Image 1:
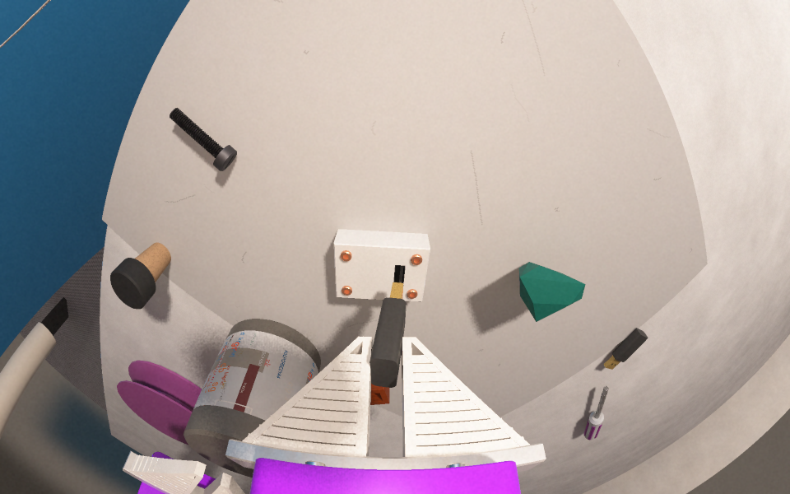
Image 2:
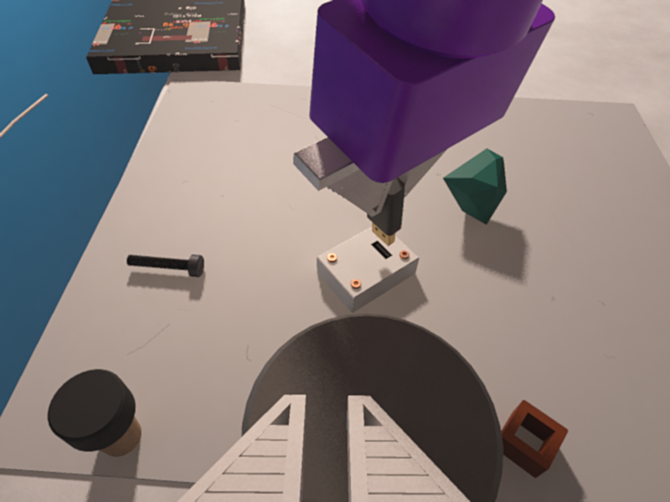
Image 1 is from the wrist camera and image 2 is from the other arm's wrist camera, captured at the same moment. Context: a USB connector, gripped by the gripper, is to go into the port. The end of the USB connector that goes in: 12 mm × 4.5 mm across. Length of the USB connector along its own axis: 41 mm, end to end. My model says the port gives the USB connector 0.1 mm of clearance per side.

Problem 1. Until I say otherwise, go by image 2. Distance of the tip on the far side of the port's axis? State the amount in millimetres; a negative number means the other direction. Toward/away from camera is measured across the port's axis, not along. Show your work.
Image 2: tip at [383, 236], port at [381, 249]
Image 1: tip at [397, 293], port at [399, 276]
Let g be the gap along the axis, d the offset away from image 2's camera, and s the offset to the right in image 2
s ≈ -0.1 mm
In image 2 it looks 6.4 mm out along the axis: 0.63 g + 0.77 d = 6.4
In image 1 it looks 7.2 mm out along the axis: 0.59 g - 0.49 d + 0.64 s = 7.2
Solving: g = 11.4 mm, d = -1.0 mm
Answer: -1.0

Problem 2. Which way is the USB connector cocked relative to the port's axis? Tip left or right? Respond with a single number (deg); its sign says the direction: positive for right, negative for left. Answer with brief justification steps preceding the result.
Tip at [383, 236]
20 mm back along its center line: [384, 211]
If it were straight, that would be at [387, 207]
The difference has a component of 2.8 px left
At about 2.23 px/mm, that's 2.8 / 2.23 = 1.3 mm
Its tail end leans asin(1.3 / 20) = 4° that way, so its tip points right
Answer: 4

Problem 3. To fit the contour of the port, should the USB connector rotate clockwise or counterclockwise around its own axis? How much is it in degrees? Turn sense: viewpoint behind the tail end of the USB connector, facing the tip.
clockwise, 3°

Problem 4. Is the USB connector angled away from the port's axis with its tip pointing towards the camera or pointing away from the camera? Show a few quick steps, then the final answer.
Tip at [383, 236]
20 mm back along its center line: [384, 211]
If it were straight, that would be at [387, 207]
The difference has a component of 3.5 px towards the camera
At about 1.6 px/mm, that's 3.5 / 1.6 = 2.2 mm
Its tail end leans asin(2.2 / 20) = 6° that way, so its tip points away from the camera
Answer: away
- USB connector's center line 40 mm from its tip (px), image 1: [384, 370]
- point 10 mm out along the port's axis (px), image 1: [399, 290]
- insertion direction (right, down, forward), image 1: [0.00, -0.51, 0.86]
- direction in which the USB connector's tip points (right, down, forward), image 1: [0.13, -0.52, 0.84]
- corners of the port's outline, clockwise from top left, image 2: [370, 244], [377, 240], [392, 255], [385, 259]
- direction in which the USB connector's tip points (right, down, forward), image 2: [0.06, 0.54, 0.84]
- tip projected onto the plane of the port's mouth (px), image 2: [381, 251]
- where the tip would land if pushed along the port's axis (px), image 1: [397, 277]
